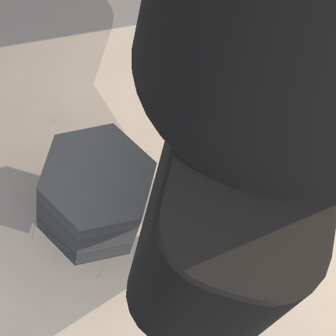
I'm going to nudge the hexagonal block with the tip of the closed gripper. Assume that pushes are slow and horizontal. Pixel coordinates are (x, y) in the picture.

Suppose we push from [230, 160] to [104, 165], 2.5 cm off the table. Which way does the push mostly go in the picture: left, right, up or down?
left

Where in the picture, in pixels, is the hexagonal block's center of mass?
[93, 196]

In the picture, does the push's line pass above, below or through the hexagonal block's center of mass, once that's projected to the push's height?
Above it

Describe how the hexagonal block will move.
It slides, and turns counterclockwise by about 15° (seen from above).
